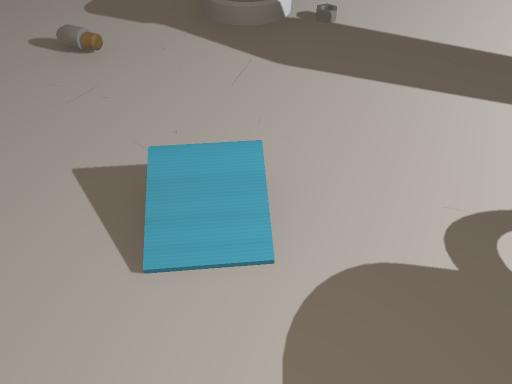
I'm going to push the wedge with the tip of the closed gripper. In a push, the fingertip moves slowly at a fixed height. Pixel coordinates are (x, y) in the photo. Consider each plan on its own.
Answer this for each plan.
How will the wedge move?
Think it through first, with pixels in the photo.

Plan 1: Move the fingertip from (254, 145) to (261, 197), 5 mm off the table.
Center of mass: (208, 195)
Looking along the push, its line passes 27 mm left of the center of mass.
Pushing on the left turns it clockwise.
Answer: It slides, and turns clockwise by about 50° (seen from above).

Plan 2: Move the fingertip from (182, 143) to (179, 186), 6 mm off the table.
Center of mass: (208, 195)
Looking along the push, its line passes 16 mm right of the center of mass.
Pushing on the right turns it counterclockwise.
Answer: It slides, and turns counterclockwise by about 20° (seen from above).

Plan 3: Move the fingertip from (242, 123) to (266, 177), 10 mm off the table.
Center of mass: (208, 195)
Looking along the push, its line passes 31 mm left of the center of mass.
Pushing on the left turns it clockwise.
Answer: It slides, and turns clockwise by about 35° (seen from above).
